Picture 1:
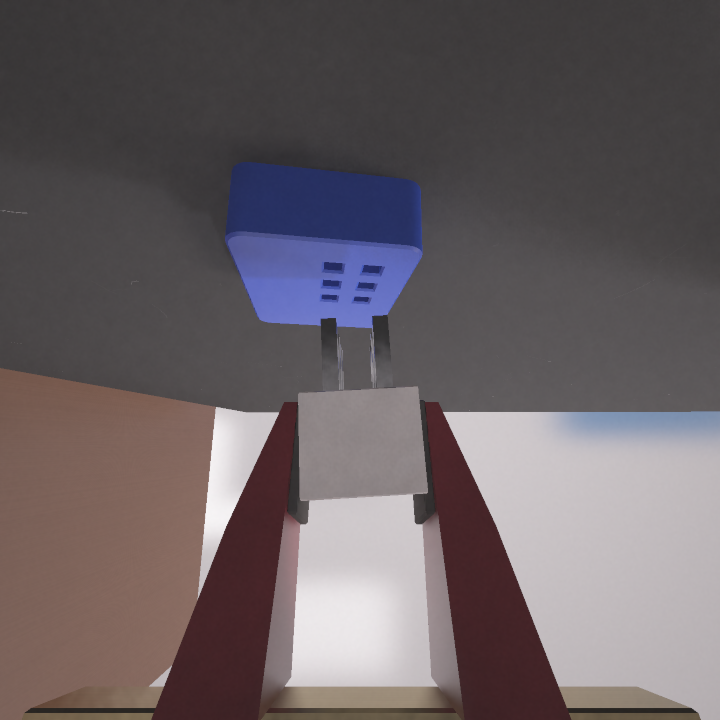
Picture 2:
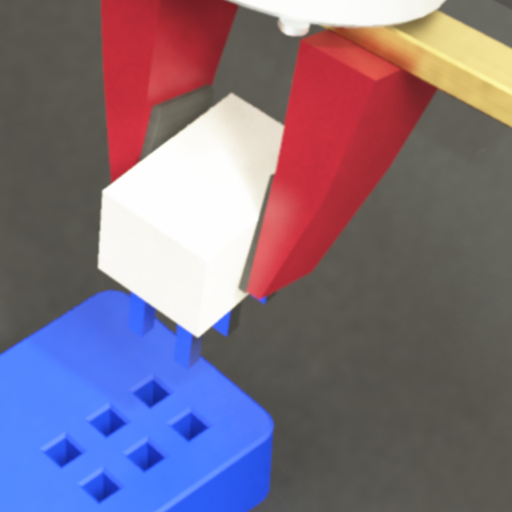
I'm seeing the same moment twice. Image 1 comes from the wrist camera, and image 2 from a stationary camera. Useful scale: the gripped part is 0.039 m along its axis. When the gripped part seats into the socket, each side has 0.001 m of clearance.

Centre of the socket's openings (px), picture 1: (348, 285)
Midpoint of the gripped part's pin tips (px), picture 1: (355, 335)
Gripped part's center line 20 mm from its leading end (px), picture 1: (359, 409)
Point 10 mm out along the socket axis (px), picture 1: (348, 313)
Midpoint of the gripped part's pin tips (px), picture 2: (202, 311)
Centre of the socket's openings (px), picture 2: (126, 437)
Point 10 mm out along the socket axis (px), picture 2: (125, 406)
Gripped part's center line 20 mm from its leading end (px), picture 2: (211, 243)
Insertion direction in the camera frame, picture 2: [0.02, 0.65, 0.76]
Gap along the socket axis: 23.6 mm
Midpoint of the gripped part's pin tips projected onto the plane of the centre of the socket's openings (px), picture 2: (201, 386)
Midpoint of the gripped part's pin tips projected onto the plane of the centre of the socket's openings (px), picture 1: (356, 255)

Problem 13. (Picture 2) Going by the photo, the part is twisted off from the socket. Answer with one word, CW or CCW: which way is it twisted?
CCW

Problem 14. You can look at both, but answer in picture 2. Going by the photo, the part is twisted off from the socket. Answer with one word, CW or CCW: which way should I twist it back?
CW

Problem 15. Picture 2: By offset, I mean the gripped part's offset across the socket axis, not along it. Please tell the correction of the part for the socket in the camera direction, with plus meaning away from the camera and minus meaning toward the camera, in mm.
-13.5 mm

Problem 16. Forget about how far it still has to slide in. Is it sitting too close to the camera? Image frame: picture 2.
No

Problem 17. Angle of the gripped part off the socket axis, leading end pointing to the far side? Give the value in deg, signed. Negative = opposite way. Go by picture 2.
1

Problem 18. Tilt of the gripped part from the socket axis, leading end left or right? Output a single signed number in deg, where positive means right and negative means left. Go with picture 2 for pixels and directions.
-4

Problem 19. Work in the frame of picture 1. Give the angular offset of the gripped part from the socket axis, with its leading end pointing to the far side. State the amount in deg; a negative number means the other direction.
2
